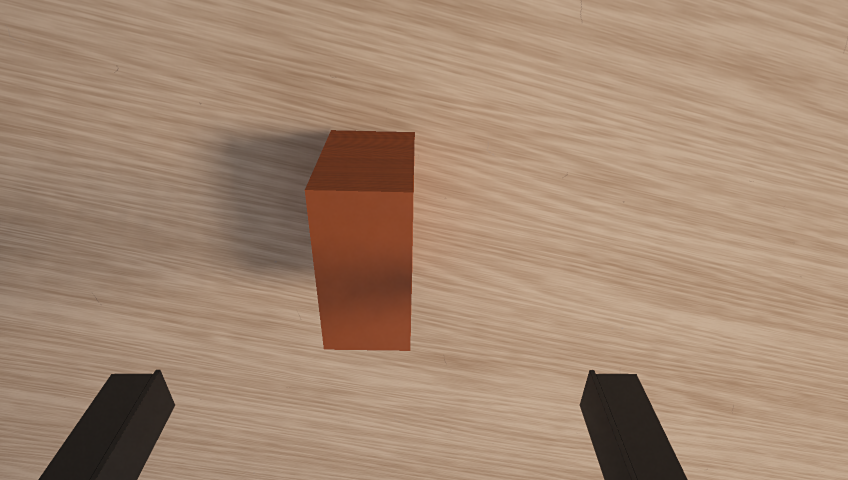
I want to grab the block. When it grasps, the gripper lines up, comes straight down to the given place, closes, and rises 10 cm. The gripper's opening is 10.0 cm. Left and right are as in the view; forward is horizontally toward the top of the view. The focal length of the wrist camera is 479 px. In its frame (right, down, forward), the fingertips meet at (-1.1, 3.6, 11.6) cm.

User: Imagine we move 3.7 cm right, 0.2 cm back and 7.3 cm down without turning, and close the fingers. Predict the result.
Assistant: A finger hits the block on the way in.

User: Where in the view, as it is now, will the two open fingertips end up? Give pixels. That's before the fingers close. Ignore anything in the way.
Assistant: (357, 231) and (626, 232)

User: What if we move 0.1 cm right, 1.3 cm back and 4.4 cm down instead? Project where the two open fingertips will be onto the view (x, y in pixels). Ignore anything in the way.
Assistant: (242, 305) and (542, 306)

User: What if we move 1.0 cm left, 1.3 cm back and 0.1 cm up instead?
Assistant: (144, 425) and (537, 425)

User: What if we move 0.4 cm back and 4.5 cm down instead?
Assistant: (233, 283) and (541, 284)

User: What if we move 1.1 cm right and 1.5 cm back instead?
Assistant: (229, 426) and (616, 426)

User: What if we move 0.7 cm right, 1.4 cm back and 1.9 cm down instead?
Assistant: (236, 366) and (582, 366)
